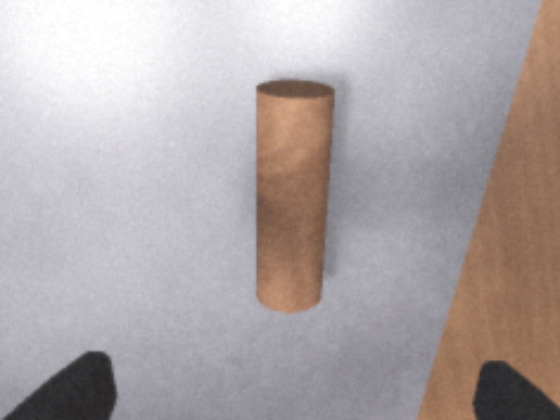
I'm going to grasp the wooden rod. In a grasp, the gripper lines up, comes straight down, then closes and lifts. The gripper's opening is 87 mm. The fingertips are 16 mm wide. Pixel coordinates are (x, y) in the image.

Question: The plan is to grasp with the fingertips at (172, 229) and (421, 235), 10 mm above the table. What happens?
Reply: It's held firmly, and lifts cleanly.
